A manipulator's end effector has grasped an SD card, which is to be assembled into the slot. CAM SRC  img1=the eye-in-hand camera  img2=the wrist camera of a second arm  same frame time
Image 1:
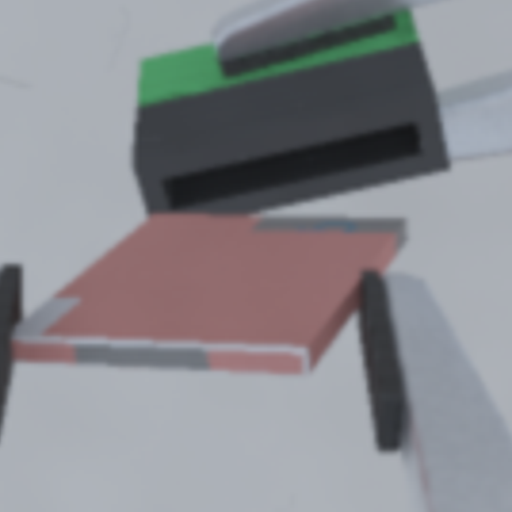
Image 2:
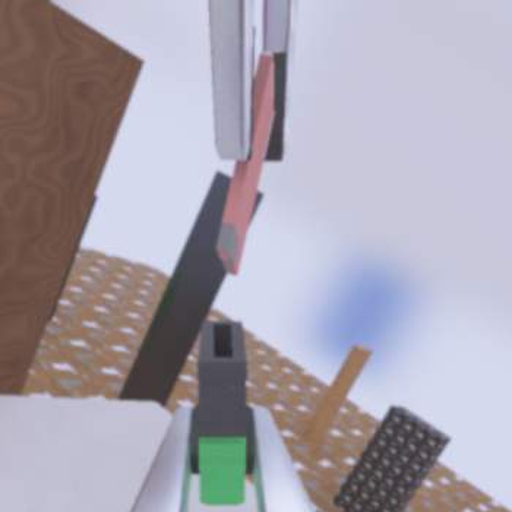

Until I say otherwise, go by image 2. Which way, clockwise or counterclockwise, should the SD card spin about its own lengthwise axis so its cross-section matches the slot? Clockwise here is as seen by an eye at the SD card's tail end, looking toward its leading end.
Counterclockwise

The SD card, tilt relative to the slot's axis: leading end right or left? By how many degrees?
Left, 13°

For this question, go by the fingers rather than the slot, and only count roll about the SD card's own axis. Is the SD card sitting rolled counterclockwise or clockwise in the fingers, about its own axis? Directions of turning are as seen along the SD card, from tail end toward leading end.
Counterclockwise

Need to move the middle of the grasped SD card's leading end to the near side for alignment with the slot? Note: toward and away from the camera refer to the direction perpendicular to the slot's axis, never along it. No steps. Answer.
Yes

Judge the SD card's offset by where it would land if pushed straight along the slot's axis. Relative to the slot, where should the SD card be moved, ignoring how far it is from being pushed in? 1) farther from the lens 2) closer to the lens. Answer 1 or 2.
2

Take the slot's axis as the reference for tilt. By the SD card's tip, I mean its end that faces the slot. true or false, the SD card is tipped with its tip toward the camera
true
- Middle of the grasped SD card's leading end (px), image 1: (278, 226)
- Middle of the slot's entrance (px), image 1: (291, 166)
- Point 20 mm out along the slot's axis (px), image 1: (302, 265)
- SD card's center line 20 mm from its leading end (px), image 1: (204, 301)
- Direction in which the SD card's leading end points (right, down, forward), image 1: [0.32, -0.34, 0.88]
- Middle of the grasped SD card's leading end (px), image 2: (227, 264)
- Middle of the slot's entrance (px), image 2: (222, 339)
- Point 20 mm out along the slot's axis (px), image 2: (222, 228)
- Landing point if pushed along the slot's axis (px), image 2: (227, 336)
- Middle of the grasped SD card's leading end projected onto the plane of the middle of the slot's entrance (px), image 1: (272, 161)
